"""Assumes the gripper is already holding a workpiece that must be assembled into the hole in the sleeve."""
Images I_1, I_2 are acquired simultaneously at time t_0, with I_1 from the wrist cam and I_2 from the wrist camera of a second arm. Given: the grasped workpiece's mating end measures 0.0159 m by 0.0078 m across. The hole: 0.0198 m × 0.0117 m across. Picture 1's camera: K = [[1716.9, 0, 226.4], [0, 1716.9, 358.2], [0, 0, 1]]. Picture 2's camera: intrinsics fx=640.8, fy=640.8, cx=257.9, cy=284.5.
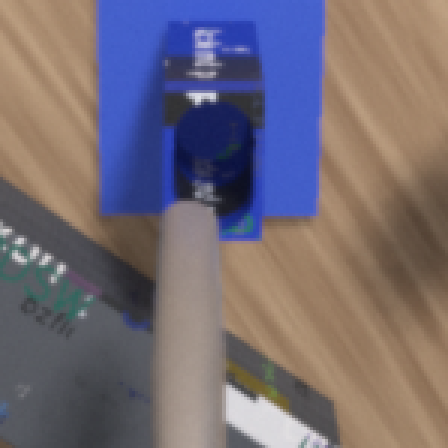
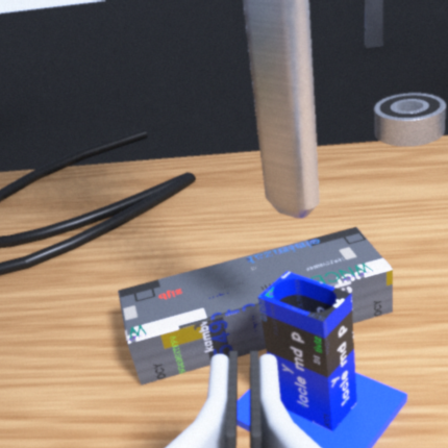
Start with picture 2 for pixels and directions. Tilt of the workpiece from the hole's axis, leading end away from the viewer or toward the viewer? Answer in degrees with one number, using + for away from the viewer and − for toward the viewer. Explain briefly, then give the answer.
Leading end at (293, 211)
30 mm back along its center line: (283, 103)
If it were straight, that would be at (281, 103)
The difference has a component of 0.7 px toward the viewer
At about 1.52 px/mm, that's 0.7 / 1.52 = 0.5 mm
Its back end leans asin(0.5 / 30) = 1° that way, so its leading end points away from the viewer
Final answer: 1
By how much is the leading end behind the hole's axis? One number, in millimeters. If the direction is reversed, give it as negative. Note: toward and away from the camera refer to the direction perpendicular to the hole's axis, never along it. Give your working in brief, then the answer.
Picture 2: leading end at (293, 211), hole at (304, 295)
Picture 1: leading end at (189, 249), hole at (214, 167)
Let g be the gap along the axis, d the offset away from picture 2's camera, and s the offset to the right in picture 2
s ≈ -0.6 mm
In picture 2 it looks 22.5 mm out along the axis: 0.79 g + 0.61 d = 22.5
In picture 1 it looks -3.8 mm across the axis (right is positive): -0.81 d - 0.58 s = -3.8
Solving: g = 24.5 mm, d = 5.1 mm
Final answer: 5.1
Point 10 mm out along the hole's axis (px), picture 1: (214, 189)
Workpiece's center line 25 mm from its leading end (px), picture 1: (188, 316)
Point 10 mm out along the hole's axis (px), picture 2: (301, 266)
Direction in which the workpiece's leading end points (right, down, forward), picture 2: [0.11, 0.79, 0.60]
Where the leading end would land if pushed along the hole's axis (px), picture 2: (301, 284)
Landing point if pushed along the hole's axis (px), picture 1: (189, 190)
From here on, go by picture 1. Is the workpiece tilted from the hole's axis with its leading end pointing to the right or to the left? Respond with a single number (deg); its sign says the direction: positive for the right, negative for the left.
0
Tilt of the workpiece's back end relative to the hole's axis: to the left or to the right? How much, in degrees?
0 degrees
